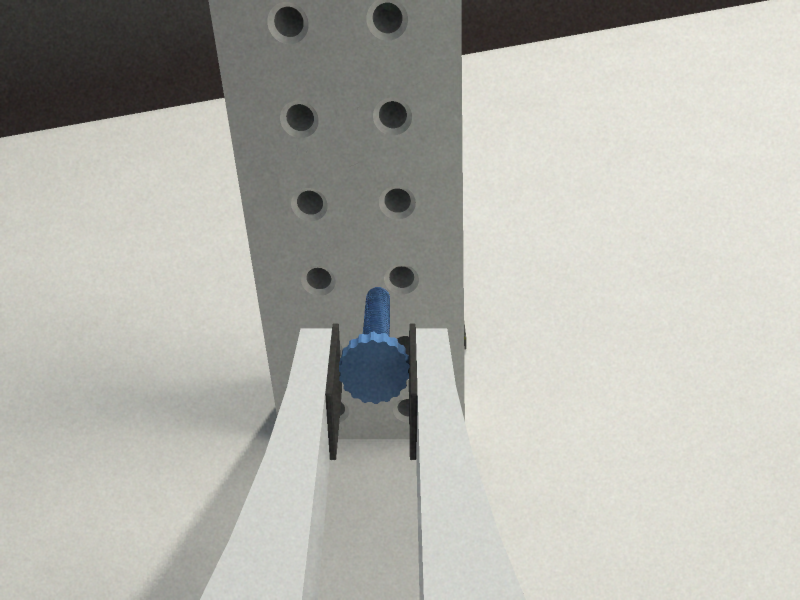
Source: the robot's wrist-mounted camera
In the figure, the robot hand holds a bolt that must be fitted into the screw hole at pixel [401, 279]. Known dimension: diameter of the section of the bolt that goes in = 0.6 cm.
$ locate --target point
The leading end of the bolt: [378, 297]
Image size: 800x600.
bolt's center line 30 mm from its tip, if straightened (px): [367, 371]
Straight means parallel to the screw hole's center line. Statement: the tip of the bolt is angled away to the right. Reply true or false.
false
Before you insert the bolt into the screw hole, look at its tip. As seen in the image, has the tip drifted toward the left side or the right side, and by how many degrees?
The left side, 2 degrees
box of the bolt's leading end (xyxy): [366, 286, 389, 308]
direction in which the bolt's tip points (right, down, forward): [0.00, -0.39, 0.92]
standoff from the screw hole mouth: 39.2 mm
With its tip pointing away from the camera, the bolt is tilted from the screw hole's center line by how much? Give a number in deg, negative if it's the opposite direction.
9
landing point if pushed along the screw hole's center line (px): [388, 224]
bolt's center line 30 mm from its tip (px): [375, 352]
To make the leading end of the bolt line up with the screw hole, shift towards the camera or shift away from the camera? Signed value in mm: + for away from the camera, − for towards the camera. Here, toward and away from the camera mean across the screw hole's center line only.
17.4
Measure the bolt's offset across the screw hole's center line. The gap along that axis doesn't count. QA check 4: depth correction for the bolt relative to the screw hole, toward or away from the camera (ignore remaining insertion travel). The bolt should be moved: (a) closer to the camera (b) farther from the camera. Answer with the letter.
b
